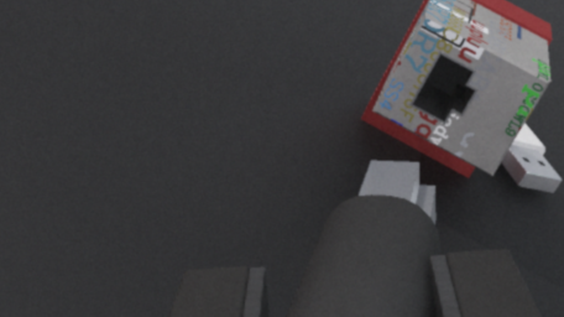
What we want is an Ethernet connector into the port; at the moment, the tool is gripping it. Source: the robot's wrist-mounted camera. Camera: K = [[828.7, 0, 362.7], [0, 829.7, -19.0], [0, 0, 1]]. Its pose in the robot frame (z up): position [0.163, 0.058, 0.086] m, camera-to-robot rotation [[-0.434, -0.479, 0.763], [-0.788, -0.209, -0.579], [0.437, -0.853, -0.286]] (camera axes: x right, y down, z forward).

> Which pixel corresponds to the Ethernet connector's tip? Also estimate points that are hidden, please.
(395, 200)

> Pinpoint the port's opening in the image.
(442, 88)

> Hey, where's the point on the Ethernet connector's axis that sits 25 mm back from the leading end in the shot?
(370, 299)

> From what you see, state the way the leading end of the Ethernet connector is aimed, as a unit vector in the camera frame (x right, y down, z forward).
[0.15, -0.17, 0.97]

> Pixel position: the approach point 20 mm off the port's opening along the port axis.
(431, 127)

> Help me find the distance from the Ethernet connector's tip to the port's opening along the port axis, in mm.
53.8 mm

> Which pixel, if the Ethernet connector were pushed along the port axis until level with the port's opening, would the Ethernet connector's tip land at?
(435, 72)

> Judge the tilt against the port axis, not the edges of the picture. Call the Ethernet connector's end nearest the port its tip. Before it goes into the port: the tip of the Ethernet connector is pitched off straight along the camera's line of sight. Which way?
Away from the lens

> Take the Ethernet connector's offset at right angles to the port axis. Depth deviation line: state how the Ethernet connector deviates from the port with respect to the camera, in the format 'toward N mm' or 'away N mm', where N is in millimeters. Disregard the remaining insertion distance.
toward 2.9 mm

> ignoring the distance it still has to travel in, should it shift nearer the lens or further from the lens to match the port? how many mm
further from the lens, 2.9 mm

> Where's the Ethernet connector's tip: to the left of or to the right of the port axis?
Left

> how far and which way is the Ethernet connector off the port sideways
2.2 mm left

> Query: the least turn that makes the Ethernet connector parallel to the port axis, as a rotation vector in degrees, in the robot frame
[-2, -3, 0]

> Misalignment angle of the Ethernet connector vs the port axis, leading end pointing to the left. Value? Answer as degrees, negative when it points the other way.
1

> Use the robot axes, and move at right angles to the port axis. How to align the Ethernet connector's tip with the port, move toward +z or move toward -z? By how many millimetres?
-z, 2.3 mm

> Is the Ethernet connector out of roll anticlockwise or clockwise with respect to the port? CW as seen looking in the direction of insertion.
Anticlockwise

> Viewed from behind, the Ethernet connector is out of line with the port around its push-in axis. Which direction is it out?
Counterclockwise

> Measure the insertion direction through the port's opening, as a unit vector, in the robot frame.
[0.76, -0.65, 0.00]

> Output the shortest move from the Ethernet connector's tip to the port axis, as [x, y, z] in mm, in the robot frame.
[-1.8, -2.1, -2.3]

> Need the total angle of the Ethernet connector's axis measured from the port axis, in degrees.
4 degrees
